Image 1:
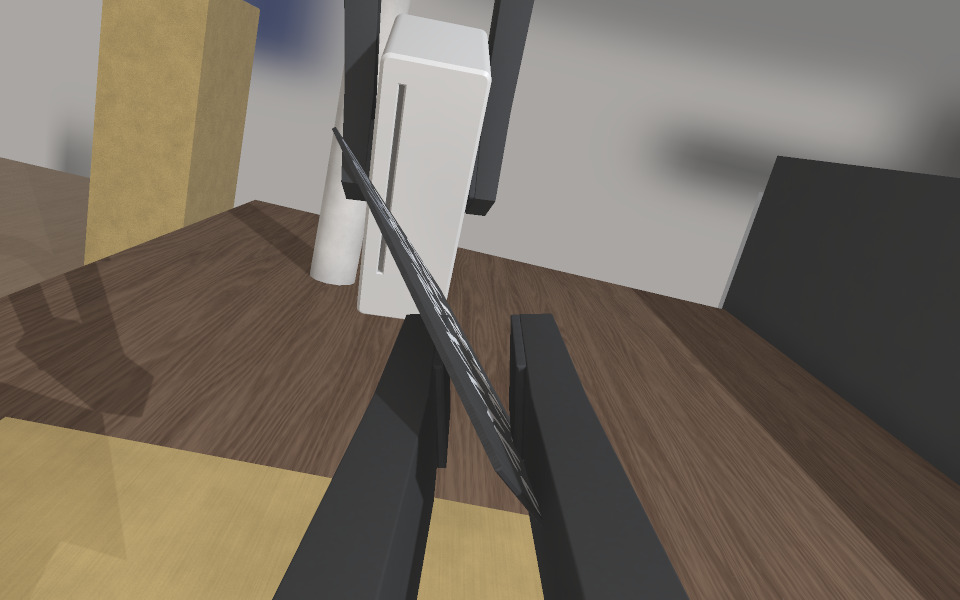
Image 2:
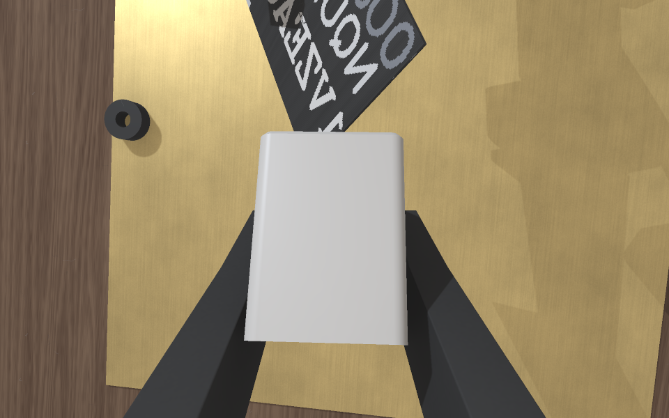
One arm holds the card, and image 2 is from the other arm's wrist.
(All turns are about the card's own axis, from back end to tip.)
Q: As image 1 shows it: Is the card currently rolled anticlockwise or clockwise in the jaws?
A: anticlockwise
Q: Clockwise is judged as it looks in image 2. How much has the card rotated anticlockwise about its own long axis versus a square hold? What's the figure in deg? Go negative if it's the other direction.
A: -22
